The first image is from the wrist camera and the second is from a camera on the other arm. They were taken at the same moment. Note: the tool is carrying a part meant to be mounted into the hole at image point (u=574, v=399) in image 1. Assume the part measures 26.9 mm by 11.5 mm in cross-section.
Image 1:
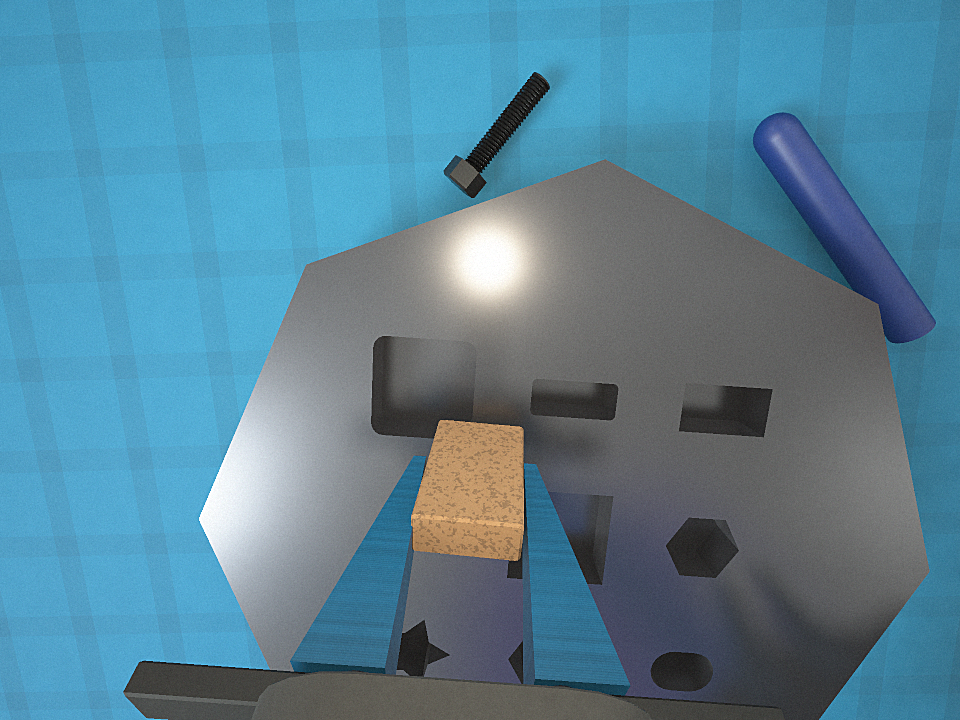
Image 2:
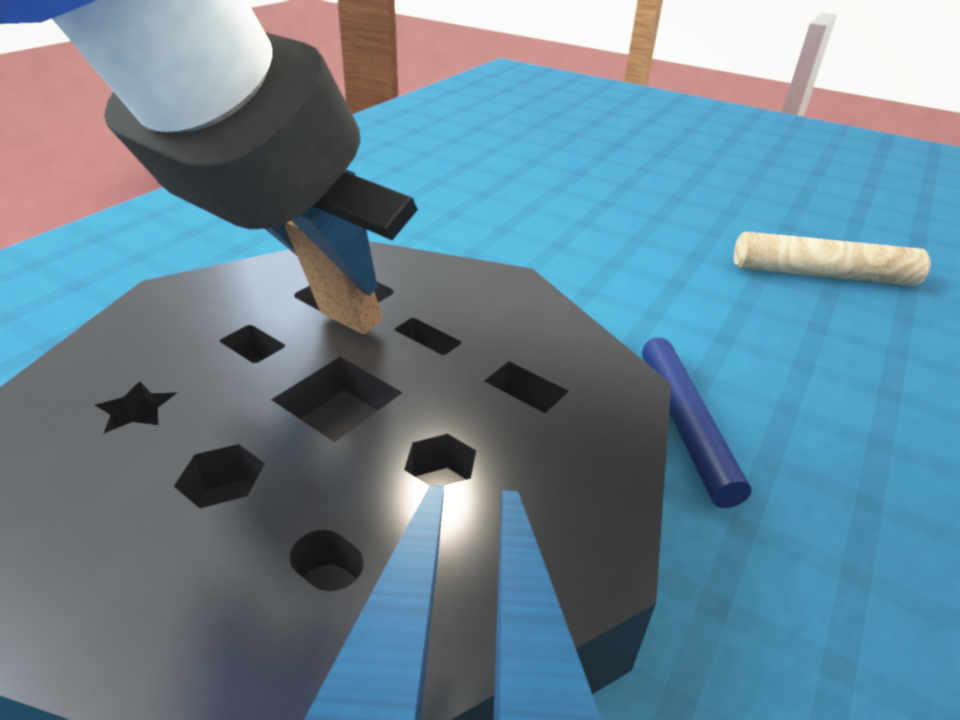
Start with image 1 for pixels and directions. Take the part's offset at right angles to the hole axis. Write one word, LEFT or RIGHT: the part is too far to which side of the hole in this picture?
LEFT
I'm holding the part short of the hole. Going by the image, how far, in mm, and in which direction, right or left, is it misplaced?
32 mm, left
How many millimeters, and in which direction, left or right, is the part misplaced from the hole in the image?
32 mm, left
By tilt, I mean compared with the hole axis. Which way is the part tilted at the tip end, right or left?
Right
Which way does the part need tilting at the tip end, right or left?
Left
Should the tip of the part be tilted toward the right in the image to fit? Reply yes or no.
no
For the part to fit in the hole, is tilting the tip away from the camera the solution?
Yes
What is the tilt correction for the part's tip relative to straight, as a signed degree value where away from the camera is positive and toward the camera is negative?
+11°
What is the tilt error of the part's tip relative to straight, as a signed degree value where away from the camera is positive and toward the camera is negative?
-11°
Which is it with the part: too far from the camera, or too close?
Too far from the camera, 4 mm.
